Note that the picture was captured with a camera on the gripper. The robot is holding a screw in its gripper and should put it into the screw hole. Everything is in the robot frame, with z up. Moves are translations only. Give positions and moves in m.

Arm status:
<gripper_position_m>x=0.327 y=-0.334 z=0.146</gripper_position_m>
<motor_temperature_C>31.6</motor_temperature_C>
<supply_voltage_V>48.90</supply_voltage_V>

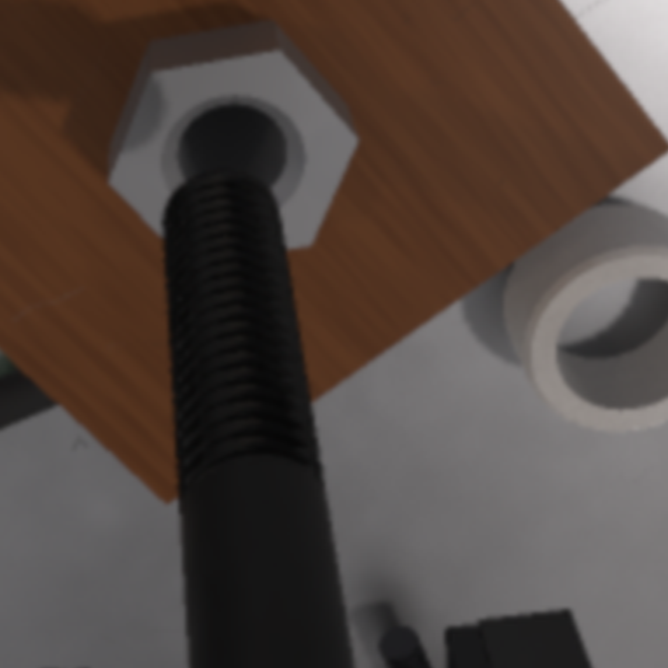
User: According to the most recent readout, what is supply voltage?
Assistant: 48.90 V

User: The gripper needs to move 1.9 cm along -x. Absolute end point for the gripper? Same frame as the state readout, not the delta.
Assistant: x=0.308 y=-0.334 z=0.146

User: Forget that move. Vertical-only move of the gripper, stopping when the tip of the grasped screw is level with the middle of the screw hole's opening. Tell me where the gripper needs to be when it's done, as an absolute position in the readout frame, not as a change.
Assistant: x=0.327 y=-0.334 z=0.128
